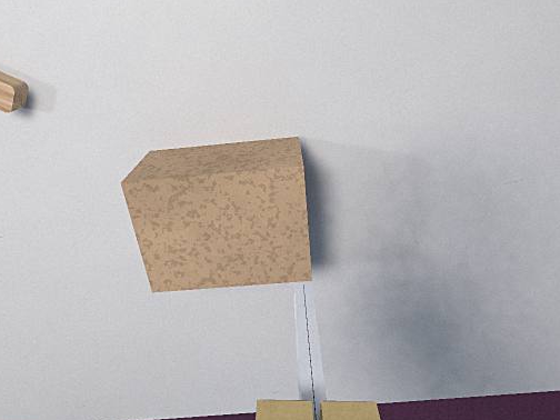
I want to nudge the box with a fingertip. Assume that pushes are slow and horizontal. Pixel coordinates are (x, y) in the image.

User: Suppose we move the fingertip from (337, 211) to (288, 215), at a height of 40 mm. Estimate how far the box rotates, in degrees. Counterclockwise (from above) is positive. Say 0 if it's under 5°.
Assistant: 0
